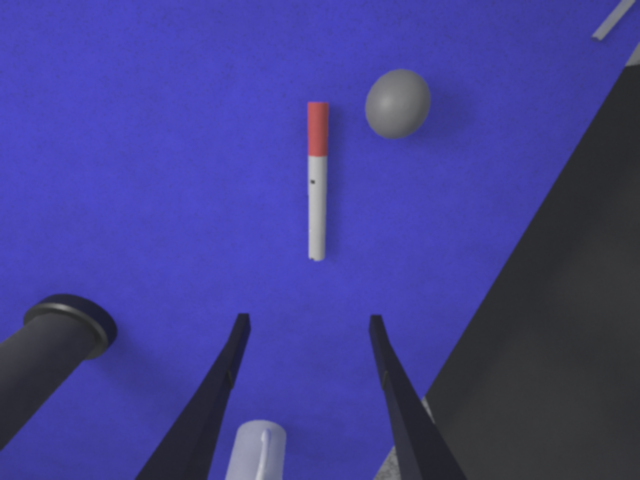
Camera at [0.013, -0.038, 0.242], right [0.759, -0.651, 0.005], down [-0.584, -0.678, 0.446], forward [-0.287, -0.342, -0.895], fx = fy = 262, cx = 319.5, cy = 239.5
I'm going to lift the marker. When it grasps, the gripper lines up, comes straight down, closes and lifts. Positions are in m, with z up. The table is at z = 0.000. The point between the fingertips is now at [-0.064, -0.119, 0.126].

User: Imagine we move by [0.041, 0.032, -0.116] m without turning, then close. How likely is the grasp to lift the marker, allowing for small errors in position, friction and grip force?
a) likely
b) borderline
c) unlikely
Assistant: b

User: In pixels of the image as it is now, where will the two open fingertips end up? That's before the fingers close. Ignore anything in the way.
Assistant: [285, 183] and [362, 184]
